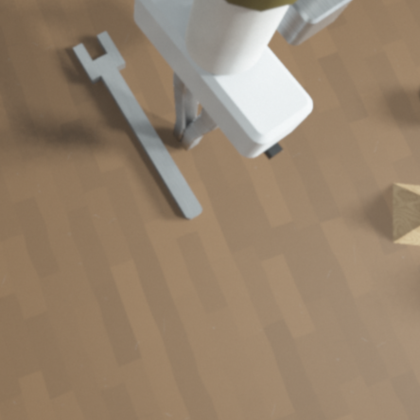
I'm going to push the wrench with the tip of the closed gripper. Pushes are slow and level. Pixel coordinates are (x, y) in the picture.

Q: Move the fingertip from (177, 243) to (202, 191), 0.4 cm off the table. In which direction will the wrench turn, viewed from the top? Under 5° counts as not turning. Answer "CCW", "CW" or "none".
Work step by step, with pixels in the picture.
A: In the picture, it goes mostly up.
The center of mass is at (135, 118).
The push's line passes right of the center of mass.
Pushing up, right of the center of mass, turns it counterclockwise.
Answer: CCW
